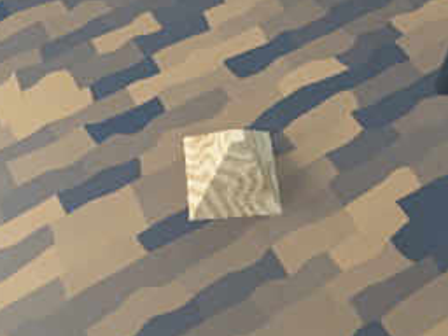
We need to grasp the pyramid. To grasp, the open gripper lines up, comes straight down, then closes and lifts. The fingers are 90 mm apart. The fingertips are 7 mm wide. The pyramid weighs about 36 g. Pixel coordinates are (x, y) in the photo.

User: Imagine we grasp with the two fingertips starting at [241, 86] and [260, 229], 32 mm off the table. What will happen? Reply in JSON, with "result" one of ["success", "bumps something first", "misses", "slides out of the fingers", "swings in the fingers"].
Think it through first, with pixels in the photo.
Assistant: Way in: clear.
The fingers overlap it by 17 mm from their tips.
Width at the pads: 24 mm
Once gripped, the pads press on it about 25° from head-on.
Weight: about 36 g
Center of mass: [232, 164], 8 mm horizontally from the middle of where it's gripped
The pads can hold that.
Answer: {"result": "success"}
